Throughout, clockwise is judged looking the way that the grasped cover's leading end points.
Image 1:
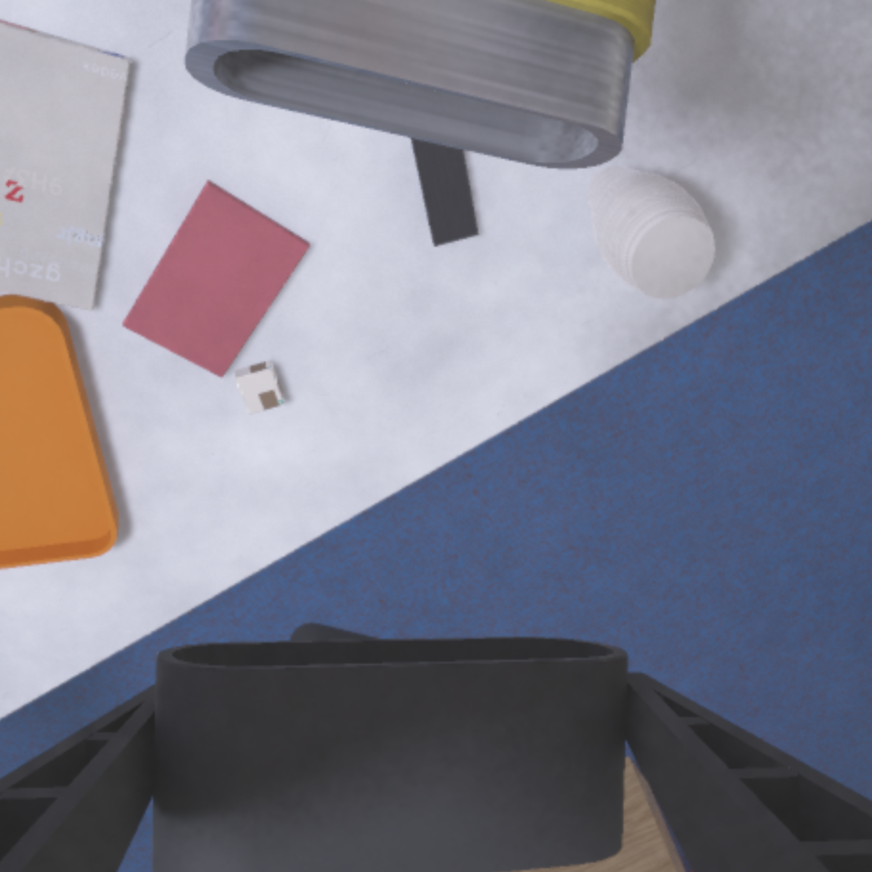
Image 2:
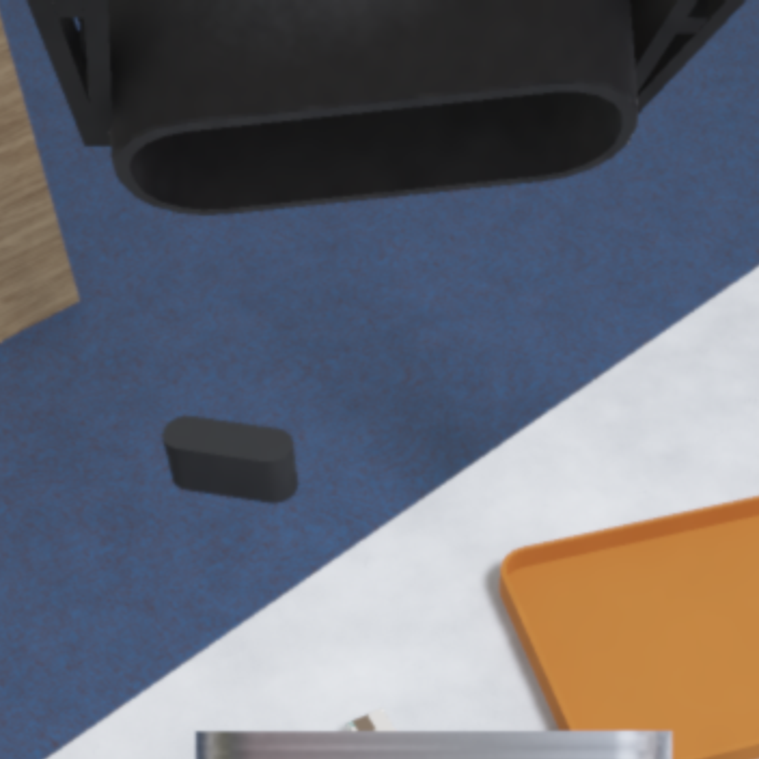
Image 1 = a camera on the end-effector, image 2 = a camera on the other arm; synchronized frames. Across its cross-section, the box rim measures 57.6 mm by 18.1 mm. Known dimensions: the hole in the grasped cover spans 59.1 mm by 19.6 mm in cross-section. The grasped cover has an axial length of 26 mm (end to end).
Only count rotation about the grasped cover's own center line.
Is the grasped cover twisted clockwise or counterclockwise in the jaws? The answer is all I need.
clockwise

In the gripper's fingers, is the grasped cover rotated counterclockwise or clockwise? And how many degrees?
16.8 degrees clockwise
